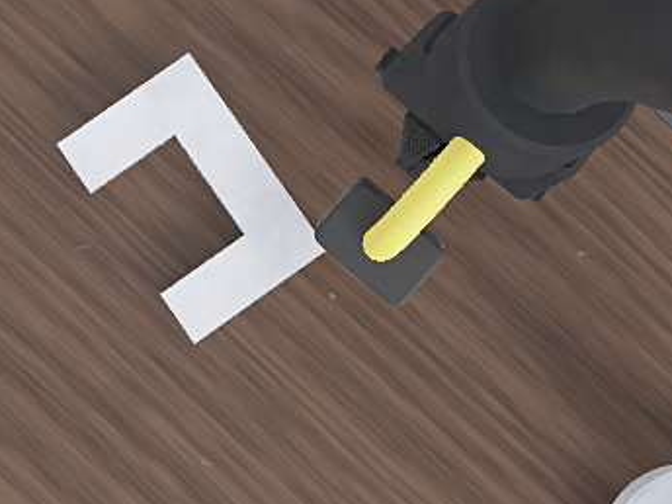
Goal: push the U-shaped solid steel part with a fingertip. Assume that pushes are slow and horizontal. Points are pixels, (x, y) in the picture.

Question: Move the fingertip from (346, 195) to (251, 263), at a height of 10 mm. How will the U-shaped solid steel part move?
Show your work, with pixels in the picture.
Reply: In the picture, it goes mostly left.
The center of mass is at (202, 189).
The push's line passes below the center of mass.
Pushing left, below the center of mass, turns it clockwise.
Answer: It slides, and turns clockwise by about 25° (seen from above).
